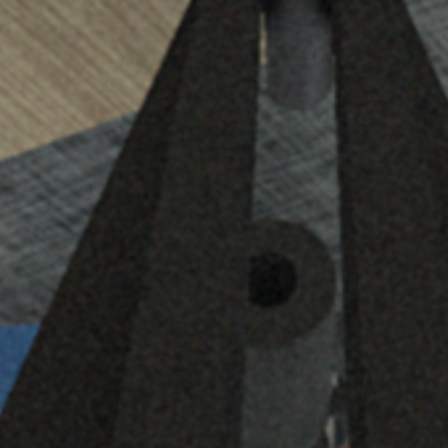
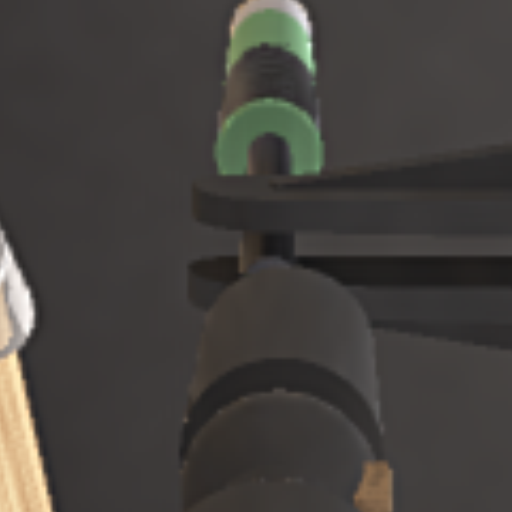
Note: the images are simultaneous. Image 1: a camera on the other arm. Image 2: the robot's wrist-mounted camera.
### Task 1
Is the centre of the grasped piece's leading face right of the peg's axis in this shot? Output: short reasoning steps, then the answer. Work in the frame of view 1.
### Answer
Leading end at [268, 279], peg at [299, 87]
Gap along the axis ≈ 29.4 mm
Pushed straight on, it lands at [258, 100]
Its miss has a component of 40.7 px left
Scale that way ≈ 11.72 px/mm
Offset = 40.7 / 11.72 = 3.5 mm
So: no
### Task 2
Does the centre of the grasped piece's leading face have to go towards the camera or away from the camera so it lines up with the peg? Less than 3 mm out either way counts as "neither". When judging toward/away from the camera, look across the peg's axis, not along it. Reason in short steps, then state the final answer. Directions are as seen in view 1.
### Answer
View 1: leading end at [268, 279], peg at [299, 87]
View 2: leading end at [286, 349], peg at [268, 284]
Let g be the gap along the axis, d the offset away from view 1's camera, and s the offset to the right in view 1
s ≈ -3.5 mm
In view 1 it looks 19.1 mm out along the axis: 0.61 g - 0.79 d - 0.02 s = 19.1
In view 2 it looks 1.6 mm across the axis (right is positive): -0.99 d - 0.11 s = 1.6
Solving: g = 29.6 mm, d = -1.2 mm
So: neither
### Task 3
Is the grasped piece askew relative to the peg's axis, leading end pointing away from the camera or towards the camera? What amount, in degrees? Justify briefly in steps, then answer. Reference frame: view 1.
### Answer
Leading end at [268, 279]
30 mm back along its center line: [273, 403]
If it were straight, that would be at [275, 409]
The difference has a component of 6.1 px away from the camera
At about 8.64 px/mm, that's 6.1 / 8.64 = 0.7 mm
Its tail end leans asin(0.7 / 30) = 1° that way, so its leading end points towards the camera
So: 1° towards
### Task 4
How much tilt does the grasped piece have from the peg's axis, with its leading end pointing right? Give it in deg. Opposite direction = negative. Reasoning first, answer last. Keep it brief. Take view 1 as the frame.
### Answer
Leading end at [268, 279]
30 mm back along its center line: [273, 403]
If it were straight, that would be at [275, 409]
The difference has a component of 2.3 px left
At about 8.36 px/mm, that's 2.3 / 8.36 = 0.3 mm
Its tail end leans asin(0.3 / 30) = 1° that way, so its leading end points right
So: 1
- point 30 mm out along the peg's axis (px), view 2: [267, 390]
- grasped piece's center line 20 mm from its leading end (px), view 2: [282, 437]
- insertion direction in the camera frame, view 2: [-0.01, -0.43, 0.90]
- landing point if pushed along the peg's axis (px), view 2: [284, 251]
